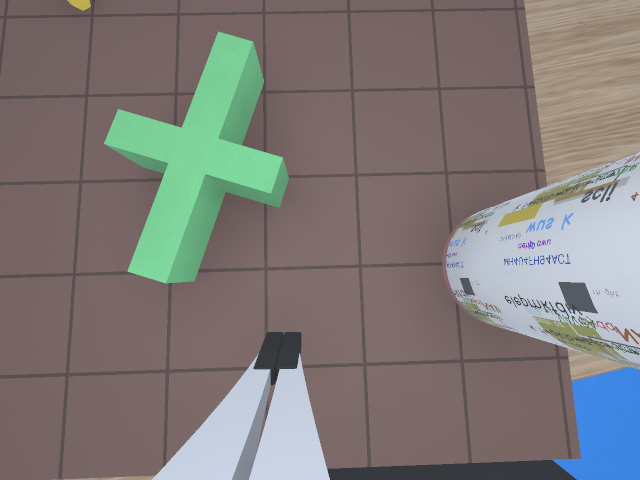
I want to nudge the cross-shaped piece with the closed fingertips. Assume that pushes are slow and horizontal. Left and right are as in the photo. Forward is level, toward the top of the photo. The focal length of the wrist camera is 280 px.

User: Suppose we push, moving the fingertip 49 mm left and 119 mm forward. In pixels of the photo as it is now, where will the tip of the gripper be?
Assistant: (197, 112)

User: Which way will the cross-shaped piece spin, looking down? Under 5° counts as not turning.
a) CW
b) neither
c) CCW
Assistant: c

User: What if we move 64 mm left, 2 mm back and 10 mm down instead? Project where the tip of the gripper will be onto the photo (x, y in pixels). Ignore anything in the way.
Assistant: (163, 339)
